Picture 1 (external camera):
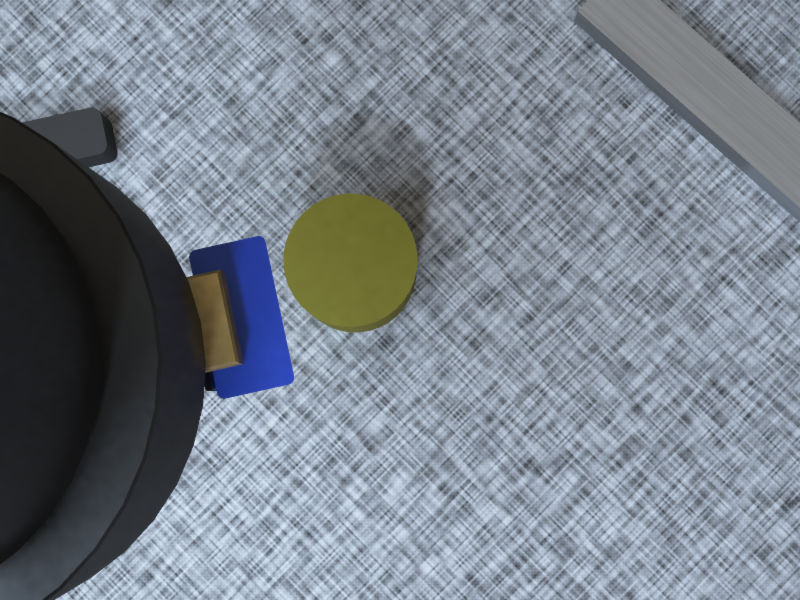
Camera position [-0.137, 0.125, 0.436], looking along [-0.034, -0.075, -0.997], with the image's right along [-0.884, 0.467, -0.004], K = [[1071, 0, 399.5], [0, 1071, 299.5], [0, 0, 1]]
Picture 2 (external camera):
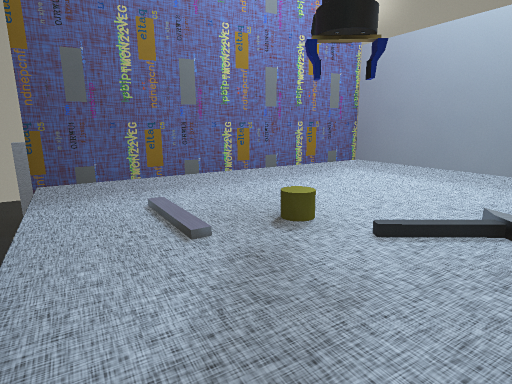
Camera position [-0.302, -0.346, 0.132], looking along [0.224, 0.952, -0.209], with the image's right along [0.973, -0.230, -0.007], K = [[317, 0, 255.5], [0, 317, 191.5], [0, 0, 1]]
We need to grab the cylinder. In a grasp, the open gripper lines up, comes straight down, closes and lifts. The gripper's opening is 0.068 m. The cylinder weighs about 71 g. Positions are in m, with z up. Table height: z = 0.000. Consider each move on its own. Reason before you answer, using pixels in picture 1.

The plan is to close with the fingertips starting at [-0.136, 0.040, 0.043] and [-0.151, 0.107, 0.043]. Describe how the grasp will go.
Open fingertips: [295, 189] and [415, 327]
Their height above the table: 0.043 m
Way in: clear.
Between the pads: nothing. They close 0.003 m short of it.
Answer: The fingers miss it, and close on air.

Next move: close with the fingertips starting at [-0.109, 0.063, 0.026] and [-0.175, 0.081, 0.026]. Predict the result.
Open fingertips: [266, 280] and [438, 242]
Their height above the table: 0.026 m
Way in: clear.
The fingers overlap it by 0.015 m from their tips.
Width at the pads: 0.049 m
Once gripped, the pads press on it head-on.
Weight: about 71 g
Center of mass: [352, 266], 0.001 m horizontally from the middle of where it's gripped
The pads can hold that.
Answer: It's held firmly, and lifts cleanly.

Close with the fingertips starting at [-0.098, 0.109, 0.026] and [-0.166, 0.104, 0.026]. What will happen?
Open fingertips: [294, 398] and [446, 306]
Their height above the table: 0.026 m
Way in: clear.
The fingers overlap it by 0.014 m from their tips.
They only catch its edge, so the first finger pushes it aside.
Answer: A finger catches its edge, and pushes it aside.

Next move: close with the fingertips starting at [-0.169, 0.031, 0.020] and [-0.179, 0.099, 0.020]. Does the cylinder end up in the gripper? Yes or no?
Open fingertips: [365, 141] and [467, 279]
Their height above the table: 0.020 m
Way in: clear.
The fingers overlap it by 0.020 m from their tips.
They only catch its edge, so the first finger pushes it aside.
Answer: No

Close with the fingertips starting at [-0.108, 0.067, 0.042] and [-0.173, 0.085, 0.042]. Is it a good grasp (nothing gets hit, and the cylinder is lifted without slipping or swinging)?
Open fingertips: [261, 287] and [440, 248]
Their height above the table: 0.042 m
Way in: clear.
Between the pads: nothing. They close 0.002 m short of it.
Answer: No

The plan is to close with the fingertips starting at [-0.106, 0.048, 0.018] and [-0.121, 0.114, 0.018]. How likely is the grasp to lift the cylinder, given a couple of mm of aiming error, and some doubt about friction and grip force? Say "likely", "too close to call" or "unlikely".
Open fingertips: [243, 252] and [356, 383]
Their height above the table: 0.018 m
Way in: clear.
The fingers overlap it by 0.022 m from their tips.
They meet a corner or a slope.
That's too steep for friction to hold.
Answer: unlikely

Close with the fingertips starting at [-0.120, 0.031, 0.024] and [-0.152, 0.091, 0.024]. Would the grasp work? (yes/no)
Open fingertips: [252, 196] and [397, 293]
Their height above the table: 0.024 m
Way in: a finger hits the cylinder at [414, 267].
Answer: no

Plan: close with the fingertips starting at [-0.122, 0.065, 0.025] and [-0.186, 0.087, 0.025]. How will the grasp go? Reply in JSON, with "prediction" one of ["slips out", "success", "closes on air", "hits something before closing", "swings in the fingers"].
Open fingertips: [297, 270] and [471, 243]
Their height above the table: 0.025 m
Way in: a finger hits the cylinder at [296, 294].
Answer: {"prediction": "hits something before closing"}
